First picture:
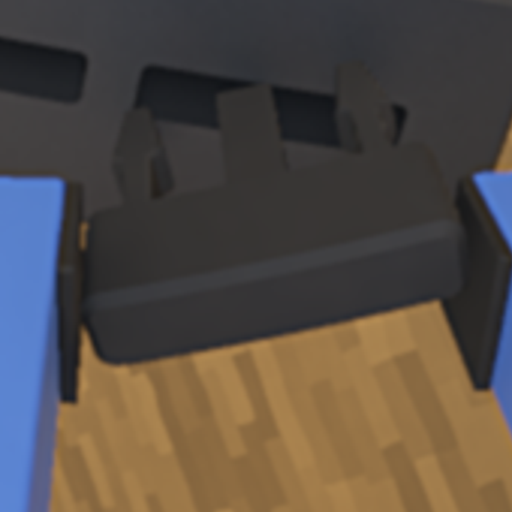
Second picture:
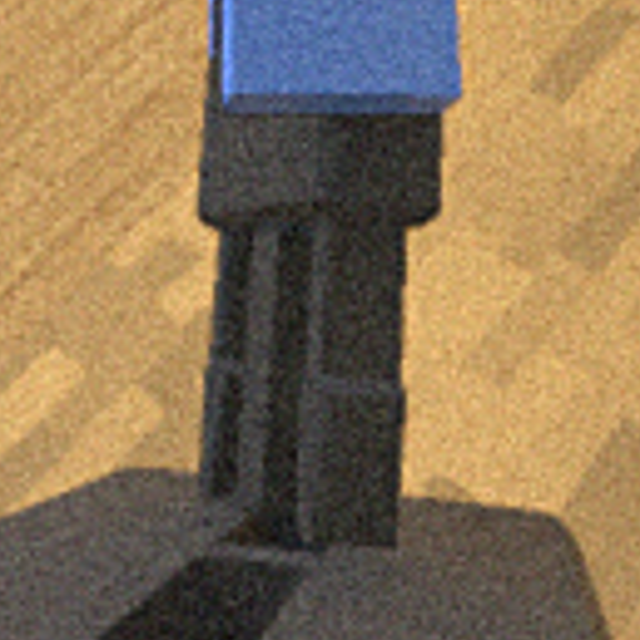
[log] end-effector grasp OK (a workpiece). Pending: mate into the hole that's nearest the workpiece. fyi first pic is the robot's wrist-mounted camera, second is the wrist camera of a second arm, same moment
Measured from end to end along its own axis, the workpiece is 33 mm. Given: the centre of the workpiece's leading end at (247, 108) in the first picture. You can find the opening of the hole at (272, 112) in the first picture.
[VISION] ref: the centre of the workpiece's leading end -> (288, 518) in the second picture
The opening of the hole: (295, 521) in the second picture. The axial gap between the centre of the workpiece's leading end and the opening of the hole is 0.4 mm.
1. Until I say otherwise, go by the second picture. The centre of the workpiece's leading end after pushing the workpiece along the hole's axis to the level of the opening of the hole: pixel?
(287, 526)
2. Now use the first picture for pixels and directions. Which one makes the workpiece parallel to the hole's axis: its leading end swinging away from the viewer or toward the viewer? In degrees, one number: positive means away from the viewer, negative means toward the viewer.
0.6
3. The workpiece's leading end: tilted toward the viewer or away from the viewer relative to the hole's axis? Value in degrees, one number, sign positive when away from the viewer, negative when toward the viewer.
-0.6
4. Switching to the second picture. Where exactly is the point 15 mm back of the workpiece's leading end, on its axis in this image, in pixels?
(301, 285)
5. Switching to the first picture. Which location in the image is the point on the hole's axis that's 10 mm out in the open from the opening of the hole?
(279, 161)
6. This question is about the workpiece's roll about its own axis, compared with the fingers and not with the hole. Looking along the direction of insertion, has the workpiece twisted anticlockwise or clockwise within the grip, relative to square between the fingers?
anticlockwise
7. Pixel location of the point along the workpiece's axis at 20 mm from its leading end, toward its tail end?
(264, 215)
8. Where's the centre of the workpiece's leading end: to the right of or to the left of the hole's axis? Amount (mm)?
Left, 2.6 mm
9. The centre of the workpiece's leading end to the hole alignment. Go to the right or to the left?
Right
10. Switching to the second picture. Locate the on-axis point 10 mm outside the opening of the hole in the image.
(303, 366)
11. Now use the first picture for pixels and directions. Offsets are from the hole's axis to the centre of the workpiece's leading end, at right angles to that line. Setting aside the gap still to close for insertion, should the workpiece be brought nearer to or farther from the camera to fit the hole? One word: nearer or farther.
farther
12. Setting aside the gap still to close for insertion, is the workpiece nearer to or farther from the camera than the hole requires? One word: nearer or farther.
nearer
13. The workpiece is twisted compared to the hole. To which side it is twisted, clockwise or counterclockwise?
Counterclockwise
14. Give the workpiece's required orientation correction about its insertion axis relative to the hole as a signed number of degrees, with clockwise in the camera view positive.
24.6°
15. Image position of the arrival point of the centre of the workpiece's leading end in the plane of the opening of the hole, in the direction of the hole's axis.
(247, 106)
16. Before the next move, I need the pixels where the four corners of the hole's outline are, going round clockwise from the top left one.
(142, 62), (410, 106), (393, 156), (131, 115)
